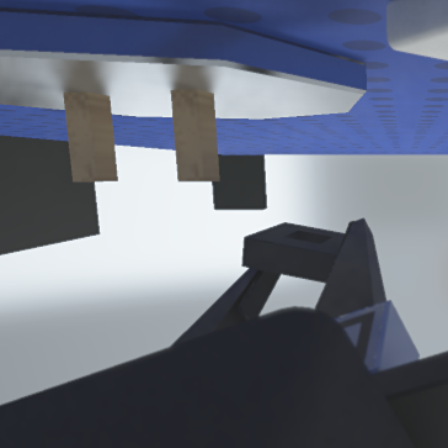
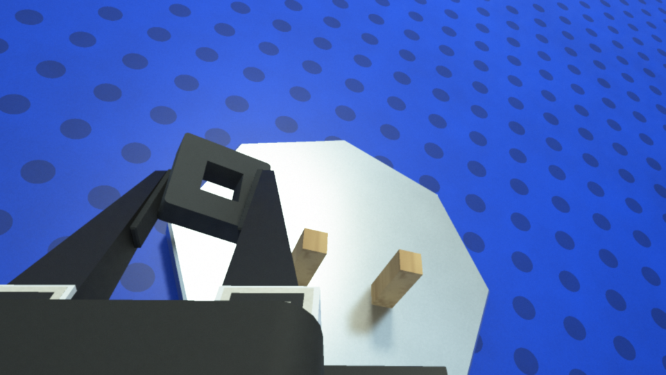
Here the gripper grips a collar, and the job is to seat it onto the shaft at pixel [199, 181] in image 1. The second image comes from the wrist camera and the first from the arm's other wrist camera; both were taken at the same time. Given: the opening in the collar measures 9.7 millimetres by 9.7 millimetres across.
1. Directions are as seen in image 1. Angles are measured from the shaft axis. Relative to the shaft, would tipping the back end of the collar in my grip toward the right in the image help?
Yes

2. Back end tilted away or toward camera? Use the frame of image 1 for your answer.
away

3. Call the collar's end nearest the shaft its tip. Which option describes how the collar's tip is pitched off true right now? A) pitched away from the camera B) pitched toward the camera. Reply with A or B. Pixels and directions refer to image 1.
B

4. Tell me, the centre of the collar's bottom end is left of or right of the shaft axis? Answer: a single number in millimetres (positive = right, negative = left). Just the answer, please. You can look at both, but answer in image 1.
26.3

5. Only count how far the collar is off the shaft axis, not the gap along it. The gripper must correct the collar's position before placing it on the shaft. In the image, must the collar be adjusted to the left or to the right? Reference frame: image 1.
To the left

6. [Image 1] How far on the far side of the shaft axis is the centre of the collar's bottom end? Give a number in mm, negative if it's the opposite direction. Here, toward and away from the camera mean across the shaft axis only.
-18.1

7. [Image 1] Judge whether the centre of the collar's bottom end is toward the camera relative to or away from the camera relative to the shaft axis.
toward

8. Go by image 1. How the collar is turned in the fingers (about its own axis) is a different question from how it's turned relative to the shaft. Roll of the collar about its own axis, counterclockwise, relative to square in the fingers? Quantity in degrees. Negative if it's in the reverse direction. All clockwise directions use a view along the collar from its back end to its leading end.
0.4
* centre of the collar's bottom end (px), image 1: [309, 236]
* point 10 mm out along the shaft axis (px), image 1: [201, 219]
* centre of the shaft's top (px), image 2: [315, 240]
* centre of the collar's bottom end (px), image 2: [212, 198]
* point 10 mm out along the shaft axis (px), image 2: [326, 221]
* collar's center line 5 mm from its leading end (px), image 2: [219, 186]
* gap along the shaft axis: 13.8 mm
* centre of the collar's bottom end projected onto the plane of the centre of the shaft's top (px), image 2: [205, 228]
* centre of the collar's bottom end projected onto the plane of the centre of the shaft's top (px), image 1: [306, 182]

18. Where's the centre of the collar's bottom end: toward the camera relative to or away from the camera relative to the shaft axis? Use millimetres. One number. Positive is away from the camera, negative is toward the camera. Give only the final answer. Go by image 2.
-10.3

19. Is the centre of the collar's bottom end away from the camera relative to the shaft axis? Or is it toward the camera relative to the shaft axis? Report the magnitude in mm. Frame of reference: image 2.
toward, 10.3 mm
